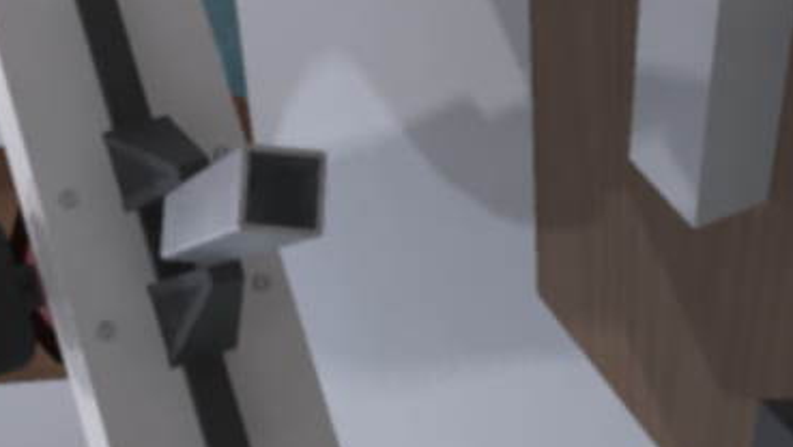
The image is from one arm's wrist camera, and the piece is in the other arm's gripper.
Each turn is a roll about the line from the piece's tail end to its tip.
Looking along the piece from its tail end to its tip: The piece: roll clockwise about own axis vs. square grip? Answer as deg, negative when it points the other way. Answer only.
-21
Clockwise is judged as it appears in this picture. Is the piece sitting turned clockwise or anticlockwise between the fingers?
clockwise
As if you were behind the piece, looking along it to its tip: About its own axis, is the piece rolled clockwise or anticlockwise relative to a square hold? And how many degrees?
anticlockwise, 21°
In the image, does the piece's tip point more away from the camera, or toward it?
toward
